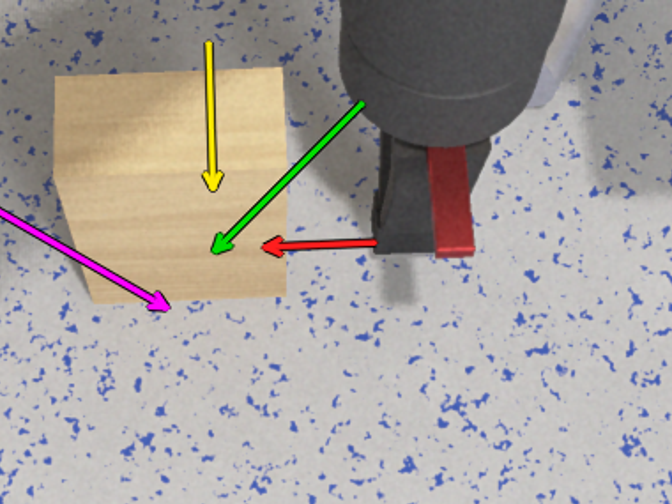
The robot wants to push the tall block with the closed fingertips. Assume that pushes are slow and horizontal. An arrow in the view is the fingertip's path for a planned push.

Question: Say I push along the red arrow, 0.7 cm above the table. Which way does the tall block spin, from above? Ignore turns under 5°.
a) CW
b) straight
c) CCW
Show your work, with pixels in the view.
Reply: The push goes from (374, 242) to (265, 247).
In the view, it goes mostly left.
The center of mass is at (180, 195). Projected to the push's height, it's at (188, 249).
The push's line passes through the center of mass.
Pushing left, through the center of mass, slides it with almost no turn.
Answer: b
